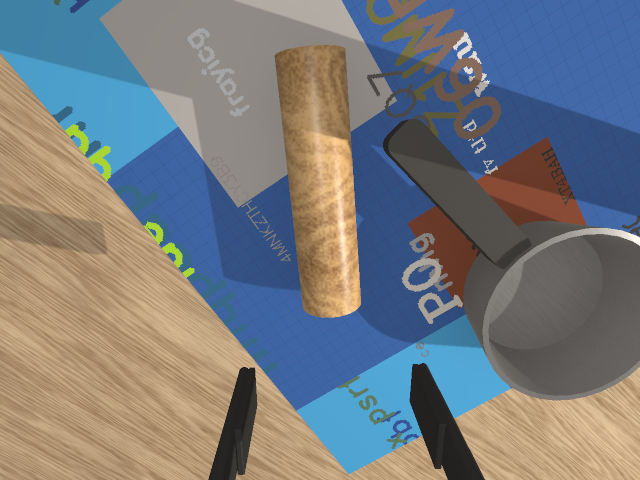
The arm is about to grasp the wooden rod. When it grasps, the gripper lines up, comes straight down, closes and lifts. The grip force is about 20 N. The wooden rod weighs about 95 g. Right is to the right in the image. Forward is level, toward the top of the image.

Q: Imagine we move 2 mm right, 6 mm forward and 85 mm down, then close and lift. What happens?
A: It's held firmly, and lifts cleanly.

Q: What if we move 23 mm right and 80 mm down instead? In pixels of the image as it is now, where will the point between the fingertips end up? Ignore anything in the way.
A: (360, 302)

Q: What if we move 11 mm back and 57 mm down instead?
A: (327, 337)

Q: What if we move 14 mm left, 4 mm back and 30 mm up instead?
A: (300, 449)

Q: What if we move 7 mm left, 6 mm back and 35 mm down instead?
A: (316, 351)

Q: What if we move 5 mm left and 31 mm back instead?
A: (321, 442)

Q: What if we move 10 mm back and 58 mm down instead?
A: (327, 334)

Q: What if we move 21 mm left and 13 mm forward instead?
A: (284, 359)

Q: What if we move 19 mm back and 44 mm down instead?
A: (328, 361)
